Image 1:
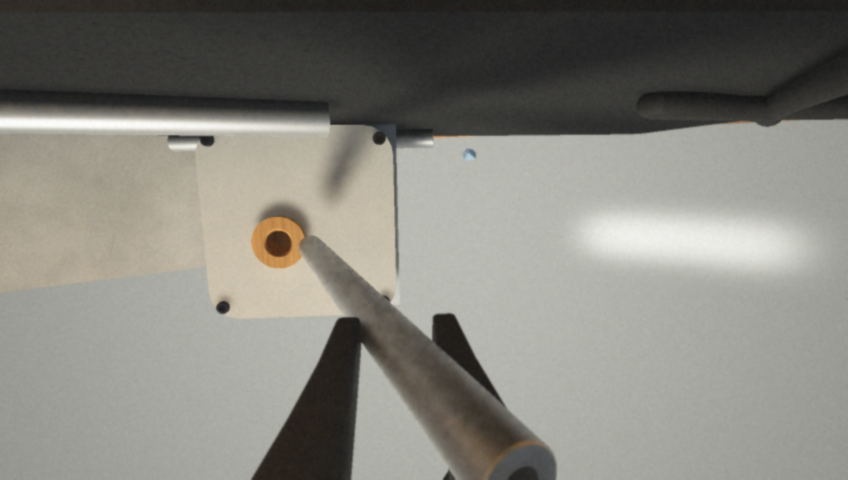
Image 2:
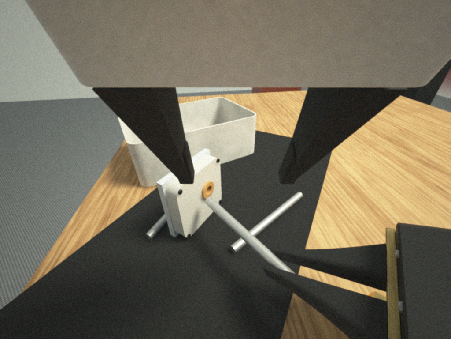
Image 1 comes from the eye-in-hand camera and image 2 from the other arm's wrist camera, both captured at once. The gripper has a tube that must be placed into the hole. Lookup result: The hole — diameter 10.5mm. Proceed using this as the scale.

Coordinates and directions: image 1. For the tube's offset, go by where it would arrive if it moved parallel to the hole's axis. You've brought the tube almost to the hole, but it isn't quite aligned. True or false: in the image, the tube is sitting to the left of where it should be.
False
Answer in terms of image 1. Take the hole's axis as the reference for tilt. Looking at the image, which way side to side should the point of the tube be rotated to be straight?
Right
